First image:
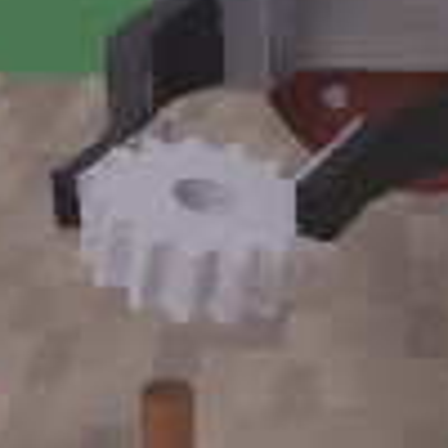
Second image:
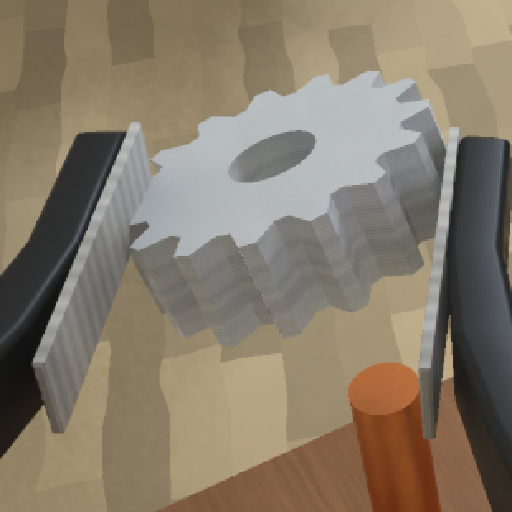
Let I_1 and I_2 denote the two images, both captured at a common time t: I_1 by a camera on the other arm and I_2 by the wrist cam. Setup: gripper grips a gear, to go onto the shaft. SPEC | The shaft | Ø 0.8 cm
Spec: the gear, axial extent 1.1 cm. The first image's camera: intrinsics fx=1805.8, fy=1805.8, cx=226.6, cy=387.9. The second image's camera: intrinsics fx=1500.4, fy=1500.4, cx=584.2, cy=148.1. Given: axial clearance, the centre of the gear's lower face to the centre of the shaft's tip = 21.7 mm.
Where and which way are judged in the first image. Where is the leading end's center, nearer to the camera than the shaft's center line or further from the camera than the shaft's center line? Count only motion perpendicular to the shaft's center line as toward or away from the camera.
Nearer
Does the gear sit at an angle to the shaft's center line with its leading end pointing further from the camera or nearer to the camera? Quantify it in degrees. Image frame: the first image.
Further, 12 deg
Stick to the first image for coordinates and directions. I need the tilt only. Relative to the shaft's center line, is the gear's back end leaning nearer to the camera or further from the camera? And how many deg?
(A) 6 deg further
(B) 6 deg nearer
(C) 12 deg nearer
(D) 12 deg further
C
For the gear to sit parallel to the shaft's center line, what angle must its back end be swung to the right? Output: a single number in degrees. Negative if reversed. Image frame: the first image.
-10
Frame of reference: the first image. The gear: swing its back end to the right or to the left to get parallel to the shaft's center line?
Left
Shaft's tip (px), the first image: [167, 390]
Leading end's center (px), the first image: [192, 258]
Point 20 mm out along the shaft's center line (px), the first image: [163, 265]
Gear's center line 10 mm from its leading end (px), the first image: [204, 199]
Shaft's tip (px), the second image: [384, 388]
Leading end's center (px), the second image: [311, 241]
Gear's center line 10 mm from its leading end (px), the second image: [274, 161]
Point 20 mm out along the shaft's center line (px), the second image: [358, 252]
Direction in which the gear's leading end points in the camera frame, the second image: [0.29, 0.83, 0.47]
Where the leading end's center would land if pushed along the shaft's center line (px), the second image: [342, 389]
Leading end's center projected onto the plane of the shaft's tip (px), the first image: [196, 394]
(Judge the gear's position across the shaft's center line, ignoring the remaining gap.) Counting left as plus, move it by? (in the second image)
-4.5 mm
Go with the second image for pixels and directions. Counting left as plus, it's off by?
4.5 mm
